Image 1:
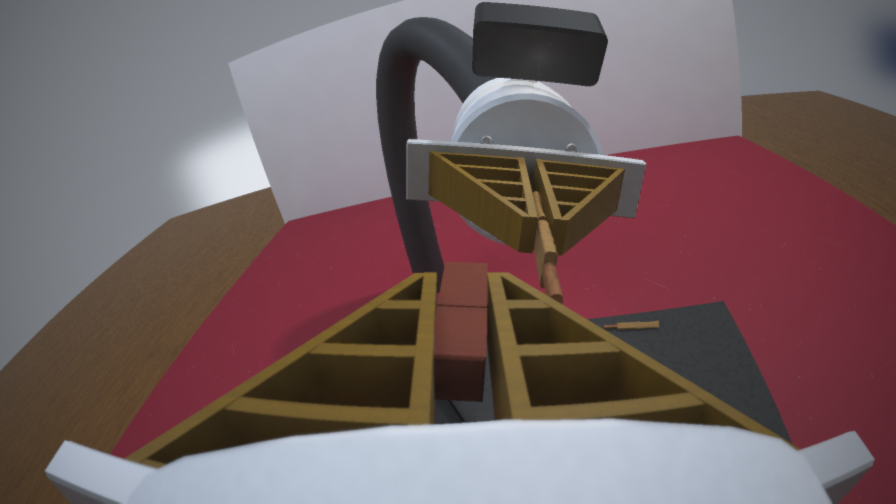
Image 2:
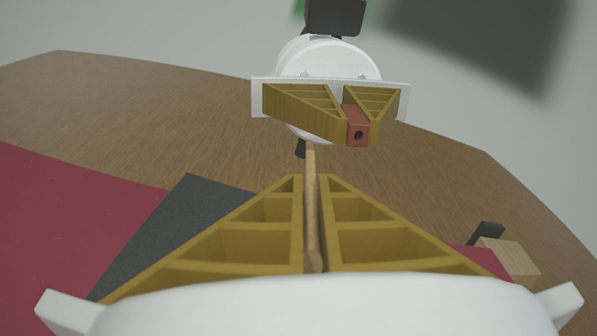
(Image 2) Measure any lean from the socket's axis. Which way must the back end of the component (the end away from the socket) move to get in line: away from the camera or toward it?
Toward it
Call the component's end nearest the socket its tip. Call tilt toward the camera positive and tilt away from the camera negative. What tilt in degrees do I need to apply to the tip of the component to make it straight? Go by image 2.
-2°
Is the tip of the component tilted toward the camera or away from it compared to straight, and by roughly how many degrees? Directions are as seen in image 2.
Toward the camera, 2°
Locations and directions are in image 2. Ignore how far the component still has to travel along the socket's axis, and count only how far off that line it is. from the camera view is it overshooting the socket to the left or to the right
to the left
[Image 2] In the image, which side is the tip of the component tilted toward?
Right
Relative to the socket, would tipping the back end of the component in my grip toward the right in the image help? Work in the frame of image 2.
Yes
